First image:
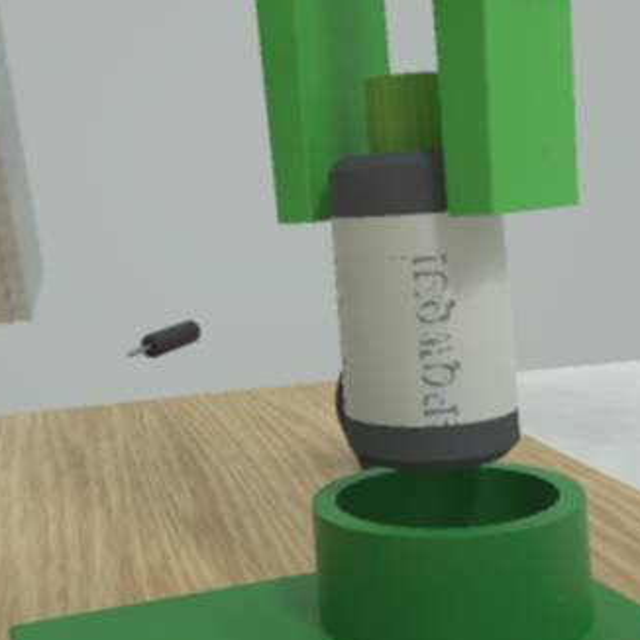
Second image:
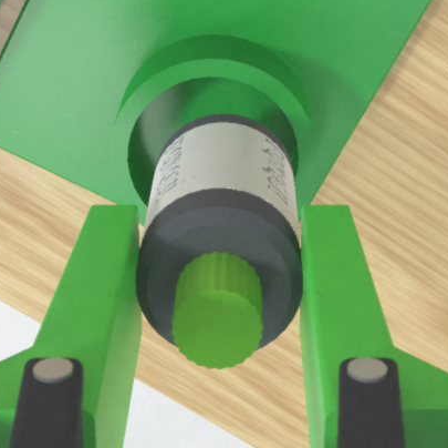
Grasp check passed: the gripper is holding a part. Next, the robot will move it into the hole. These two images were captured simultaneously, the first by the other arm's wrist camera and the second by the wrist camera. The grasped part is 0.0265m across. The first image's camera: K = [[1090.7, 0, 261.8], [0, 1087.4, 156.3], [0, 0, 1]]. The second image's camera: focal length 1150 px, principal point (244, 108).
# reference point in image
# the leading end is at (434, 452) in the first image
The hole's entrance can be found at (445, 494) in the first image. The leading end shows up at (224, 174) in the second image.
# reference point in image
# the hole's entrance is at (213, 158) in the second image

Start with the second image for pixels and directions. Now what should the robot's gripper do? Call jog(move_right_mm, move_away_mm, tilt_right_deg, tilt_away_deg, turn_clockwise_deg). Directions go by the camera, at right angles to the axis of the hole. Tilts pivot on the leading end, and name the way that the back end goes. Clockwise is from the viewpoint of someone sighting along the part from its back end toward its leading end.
jog(-2.4, -0.9, 0, 0, 0)

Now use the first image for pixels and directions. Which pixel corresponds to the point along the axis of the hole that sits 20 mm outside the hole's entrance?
(435, 363)

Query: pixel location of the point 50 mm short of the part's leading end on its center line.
(409, 131)

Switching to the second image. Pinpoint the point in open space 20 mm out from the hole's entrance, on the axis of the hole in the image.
(210, 199)

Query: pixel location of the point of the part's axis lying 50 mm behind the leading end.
(218, 300)

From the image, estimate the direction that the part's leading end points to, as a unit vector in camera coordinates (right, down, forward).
[0.00, -0.33, 0.94]

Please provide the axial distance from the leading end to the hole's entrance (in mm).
5.9 mm

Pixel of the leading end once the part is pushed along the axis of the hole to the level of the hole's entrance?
(224, 163)

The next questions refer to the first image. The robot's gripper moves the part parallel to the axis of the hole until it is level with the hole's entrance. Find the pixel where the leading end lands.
(437, 490)

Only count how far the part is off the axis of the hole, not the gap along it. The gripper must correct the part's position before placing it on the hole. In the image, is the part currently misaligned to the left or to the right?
To the left
